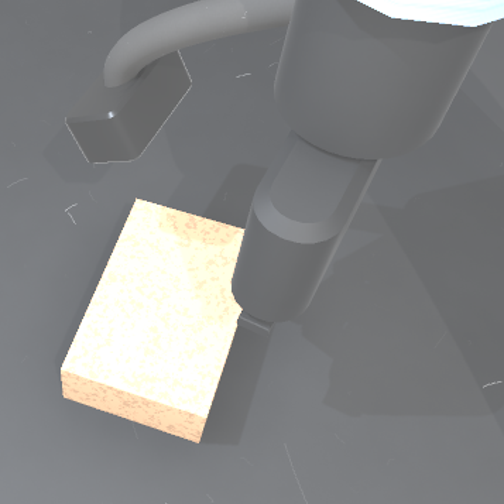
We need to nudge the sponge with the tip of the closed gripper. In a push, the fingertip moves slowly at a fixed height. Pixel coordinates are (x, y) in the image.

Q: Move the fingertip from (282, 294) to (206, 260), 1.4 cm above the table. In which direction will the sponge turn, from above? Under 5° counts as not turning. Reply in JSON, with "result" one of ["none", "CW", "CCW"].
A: {"result": "CCW"}
